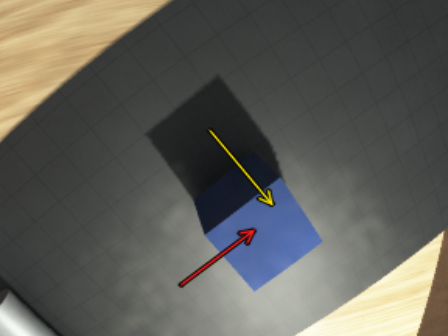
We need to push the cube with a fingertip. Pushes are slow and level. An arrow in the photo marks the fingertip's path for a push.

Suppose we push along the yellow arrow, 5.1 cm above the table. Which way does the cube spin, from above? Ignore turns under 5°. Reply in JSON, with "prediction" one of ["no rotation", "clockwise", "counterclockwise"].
{"prediction": "clockwise"}
